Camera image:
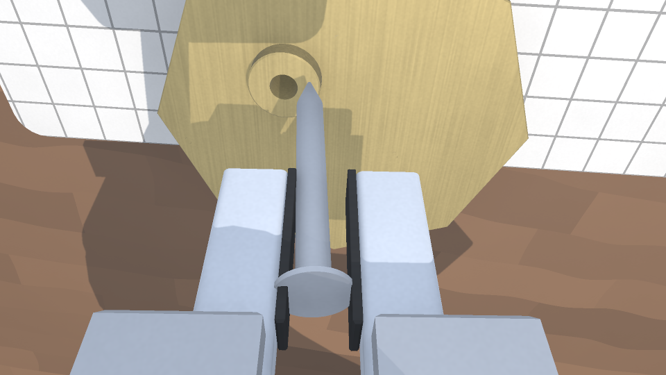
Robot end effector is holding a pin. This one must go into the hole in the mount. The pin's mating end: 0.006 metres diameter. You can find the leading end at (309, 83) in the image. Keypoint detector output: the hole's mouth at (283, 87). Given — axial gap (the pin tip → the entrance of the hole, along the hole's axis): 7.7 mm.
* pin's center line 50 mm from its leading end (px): (312, 248)
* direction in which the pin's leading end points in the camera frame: [-0.05, -0.71, 0.70]
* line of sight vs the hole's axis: 31 degrees
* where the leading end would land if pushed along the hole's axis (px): (312, 68)
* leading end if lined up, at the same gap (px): (279, 102)
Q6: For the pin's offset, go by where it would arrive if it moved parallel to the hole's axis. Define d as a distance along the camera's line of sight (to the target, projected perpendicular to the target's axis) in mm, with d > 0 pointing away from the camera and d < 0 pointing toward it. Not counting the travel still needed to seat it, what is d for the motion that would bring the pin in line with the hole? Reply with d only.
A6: 7.5
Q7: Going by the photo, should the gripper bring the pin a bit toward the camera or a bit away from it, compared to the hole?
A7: A bit away from the camera, 7.5 mm.
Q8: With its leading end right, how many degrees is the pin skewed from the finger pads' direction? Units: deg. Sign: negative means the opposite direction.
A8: -3
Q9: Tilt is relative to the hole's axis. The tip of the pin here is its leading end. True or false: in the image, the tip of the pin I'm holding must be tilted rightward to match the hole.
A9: True
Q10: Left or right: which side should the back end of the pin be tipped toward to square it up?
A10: Left
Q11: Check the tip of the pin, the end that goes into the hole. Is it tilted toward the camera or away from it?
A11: Toward the camera
